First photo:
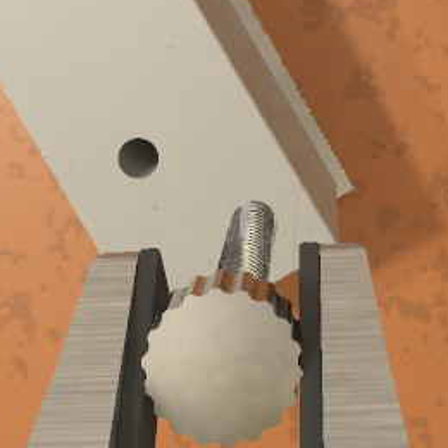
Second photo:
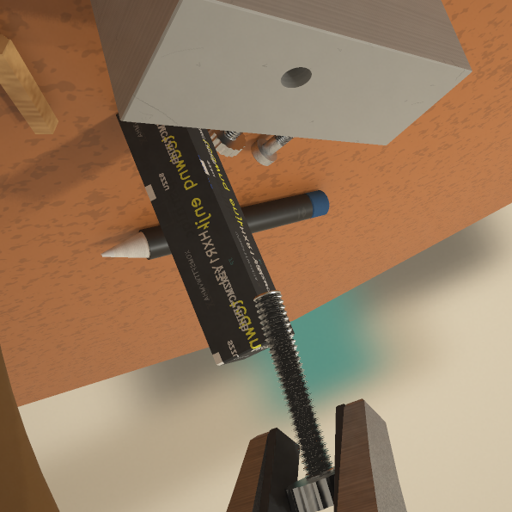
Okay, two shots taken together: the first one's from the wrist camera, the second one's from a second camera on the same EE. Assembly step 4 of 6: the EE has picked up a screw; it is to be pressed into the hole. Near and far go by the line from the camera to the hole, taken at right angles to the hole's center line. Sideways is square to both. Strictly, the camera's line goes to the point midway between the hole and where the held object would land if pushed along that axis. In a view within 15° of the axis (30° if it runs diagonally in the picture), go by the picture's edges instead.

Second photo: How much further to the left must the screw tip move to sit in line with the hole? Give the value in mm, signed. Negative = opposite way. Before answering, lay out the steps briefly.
Tip at (266,294), hole at (296,77)
Gap along the axis ≈ 40.8 mm
Pushed straight in, it lands at (216,126)
Its miss has a component of 90.6 px to the left
Scale that way ≈ 4.59 px/mm
Offset = 90.6 / 4.59 = 19.7 mm
Answer: -19.7
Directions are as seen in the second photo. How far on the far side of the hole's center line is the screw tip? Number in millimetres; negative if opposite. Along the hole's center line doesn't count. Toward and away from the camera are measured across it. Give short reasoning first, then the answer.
The second photo: tip at (266,294), hole at (296,77)
The first photo: tip at (254,222), hole at (138,158)
Let g be the gap along the axis, d the offset away from the second photo's camera, and s the offset to the right in the second photo
s ≈ -19.8 mm
In the second photo it looks 38.3 mm out along the axis: 0.83 g + 0.55 d + 0.06 s = 38.3
In the first photo it looks -1.7 mm out along the axis: 0.29 g - 0.93 d + 0.22 s = -1.7
Solving: g = 41.0 mm, d = 9.9 mm
Answer: 9.9
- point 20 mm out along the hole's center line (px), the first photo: (114,191)
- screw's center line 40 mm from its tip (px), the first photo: (224,358)
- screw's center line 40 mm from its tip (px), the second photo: (325,490)
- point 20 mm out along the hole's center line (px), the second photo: (324,160)
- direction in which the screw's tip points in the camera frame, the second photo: [-0.33, -0.92, 0.23]
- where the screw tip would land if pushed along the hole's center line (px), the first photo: (270,147)
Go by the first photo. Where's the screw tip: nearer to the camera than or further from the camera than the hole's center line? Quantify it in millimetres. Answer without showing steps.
nearer, 11.1 mm
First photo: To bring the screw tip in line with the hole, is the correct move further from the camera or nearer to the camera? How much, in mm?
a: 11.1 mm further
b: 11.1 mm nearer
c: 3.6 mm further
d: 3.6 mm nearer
a
